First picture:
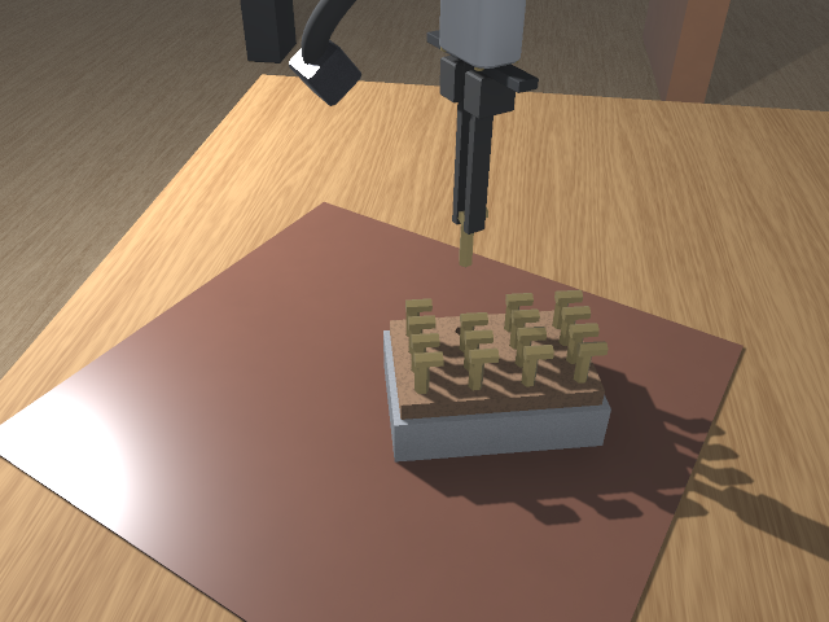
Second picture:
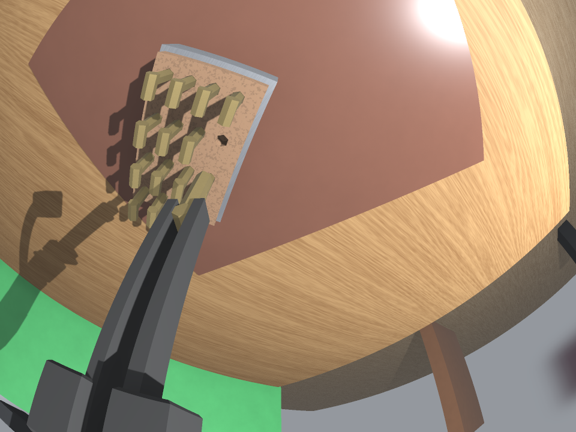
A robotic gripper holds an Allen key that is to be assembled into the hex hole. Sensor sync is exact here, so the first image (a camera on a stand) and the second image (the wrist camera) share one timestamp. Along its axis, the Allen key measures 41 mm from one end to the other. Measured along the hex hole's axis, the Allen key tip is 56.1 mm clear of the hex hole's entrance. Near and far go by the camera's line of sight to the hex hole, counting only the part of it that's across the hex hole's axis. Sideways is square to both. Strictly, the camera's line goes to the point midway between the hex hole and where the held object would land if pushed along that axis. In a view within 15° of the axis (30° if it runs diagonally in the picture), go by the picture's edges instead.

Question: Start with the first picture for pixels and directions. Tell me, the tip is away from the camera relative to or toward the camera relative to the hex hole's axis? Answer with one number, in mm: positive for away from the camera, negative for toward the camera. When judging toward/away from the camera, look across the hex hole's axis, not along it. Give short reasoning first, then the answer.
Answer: The first picture: tip at (465,263), hex hole at (461,331)
The second picture: tip at (204,177), hex hole at (221,140)
Let g be the gap along the axis, d the offset away from the first picture's camera, and s the offset to the right in the first picture
s ≈ -0.6 mm
In the first picture it looks 44.5 mm out along the axis: 0.77 g + 0.64 d = 44.5
In the second picture it looks 2.2 mm across the axis (right is positive): 1.0 d + 0.01 s = 2.2
Solving: g = 56.0 mm, d = 2.2 mm
So: 2.2
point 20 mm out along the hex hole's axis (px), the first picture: (463,308)
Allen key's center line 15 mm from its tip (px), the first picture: (466,244)
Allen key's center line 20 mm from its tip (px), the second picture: (194,197)
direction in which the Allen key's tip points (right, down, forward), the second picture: [-0.02, -0.61, 0.79]
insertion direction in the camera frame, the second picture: [-0.02, -0.61, 0.79]
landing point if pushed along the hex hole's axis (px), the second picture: (224,141)
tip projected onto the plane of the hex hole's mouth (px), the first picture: (461,329)

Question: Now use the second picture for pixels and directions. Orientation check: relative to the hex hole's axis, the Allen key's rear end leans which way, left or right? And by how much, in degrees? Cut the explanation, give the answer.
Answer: 0 degrees

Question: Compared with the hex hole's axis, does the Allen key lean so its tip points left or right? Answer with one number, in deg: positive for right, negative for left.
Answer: 0
